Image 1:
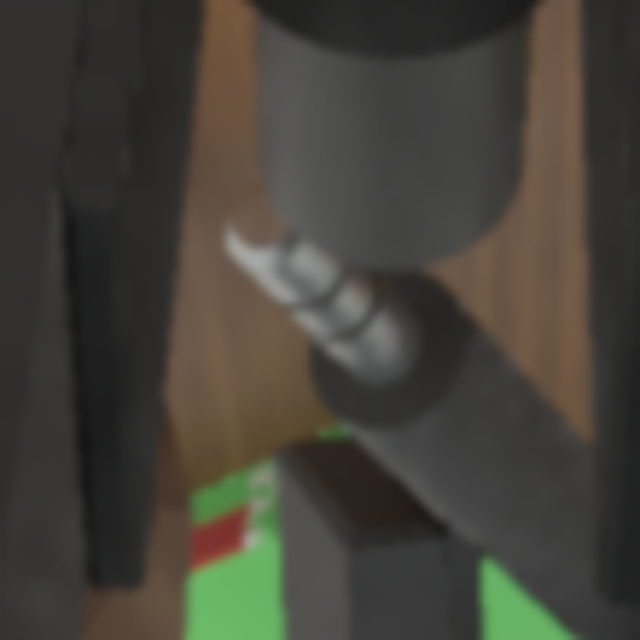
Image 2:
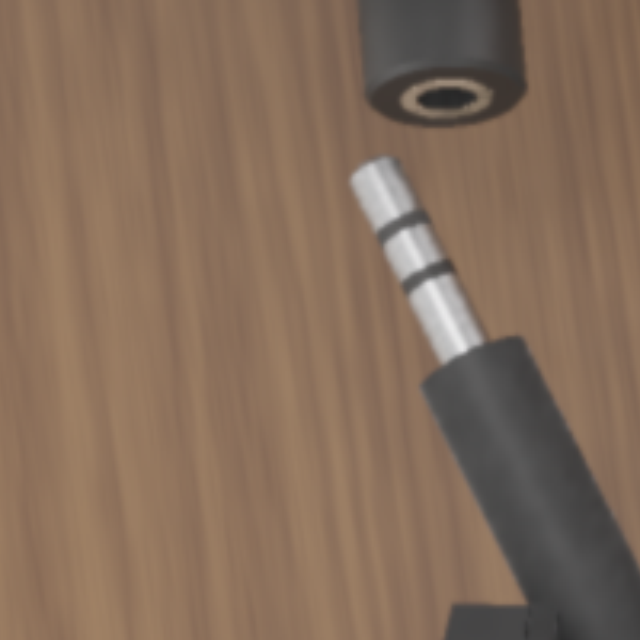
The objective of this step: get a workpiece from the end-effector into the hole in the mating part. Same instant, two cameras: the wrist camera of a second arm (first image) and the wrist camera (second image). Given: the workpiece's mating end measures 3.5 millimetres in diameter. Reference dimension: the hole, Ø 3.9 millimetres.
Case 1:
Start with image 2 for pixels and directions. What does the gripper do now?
Tilt the workpiece's back end 22° left, pivoting on its tip. Move the workpiece 4.9 mm right and 1.1 mm to the near side. Then guide it straight in.
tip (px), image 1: (262, 219)
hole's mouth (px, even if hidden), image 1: (392, 156)
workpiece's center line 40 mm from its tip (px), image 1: (572, 535)
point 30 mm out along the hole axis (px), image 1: (389, 523)
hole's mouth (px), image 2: (446, 98)
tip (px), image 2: (371, 165)
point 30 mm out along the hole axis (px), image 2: (485, 575)
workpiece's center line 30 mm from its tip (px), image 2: (588, 595)
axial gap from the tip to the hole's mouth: 3.7 mm
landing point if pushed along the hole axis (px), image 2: (367, 109)
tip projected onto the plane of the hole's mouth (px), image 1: (260, 168)
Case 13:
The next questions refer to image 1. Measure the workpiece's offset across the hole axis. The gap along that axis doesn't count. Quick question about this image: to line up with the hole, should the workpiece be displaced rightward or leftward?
It should be displaced rightward.
